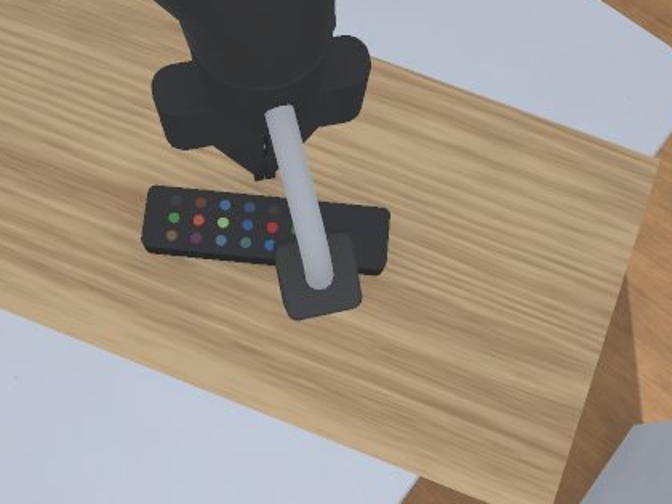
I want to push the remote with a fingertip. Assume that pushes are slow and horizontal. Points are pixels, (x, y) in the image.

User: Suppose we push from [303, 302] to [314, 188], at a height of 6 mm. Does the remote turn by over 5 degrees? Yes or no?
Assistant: Yes
